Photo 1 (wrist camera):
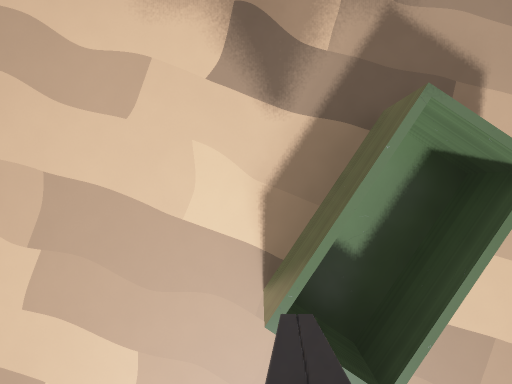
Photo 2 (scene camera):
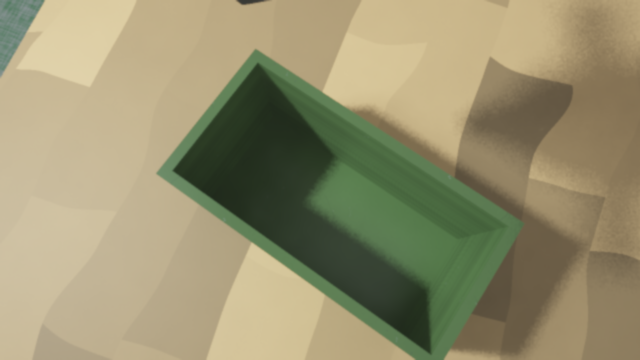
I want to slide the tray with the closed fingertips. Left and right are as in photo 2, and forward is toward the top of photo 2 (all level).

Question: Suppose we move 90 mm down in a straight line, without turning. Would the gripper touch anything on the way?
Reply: Yes
